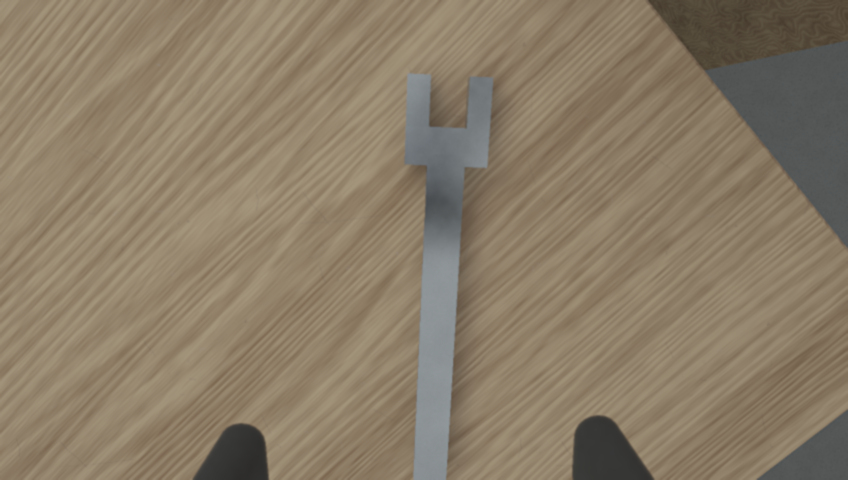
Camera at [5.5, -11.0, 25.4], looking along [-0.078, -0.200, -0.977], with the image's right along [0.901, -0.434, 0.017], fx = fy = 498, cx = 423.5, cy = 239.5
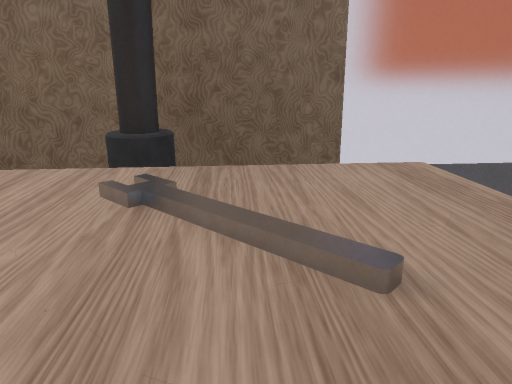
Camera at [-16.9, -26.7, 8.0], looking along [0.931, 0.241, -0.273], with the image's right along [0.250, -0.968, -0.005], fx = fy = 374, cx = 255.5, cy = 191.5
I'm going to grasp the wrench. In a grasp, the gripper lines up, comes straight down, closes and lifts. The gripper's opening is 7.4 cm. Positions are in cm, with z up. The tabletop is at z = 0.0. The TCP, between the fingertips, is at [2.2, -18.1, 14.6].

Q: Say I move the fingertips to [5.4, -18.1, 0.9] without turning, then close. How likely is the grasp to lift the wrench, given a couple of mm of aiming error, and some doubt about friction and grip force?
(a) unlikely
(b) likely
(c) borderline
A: c
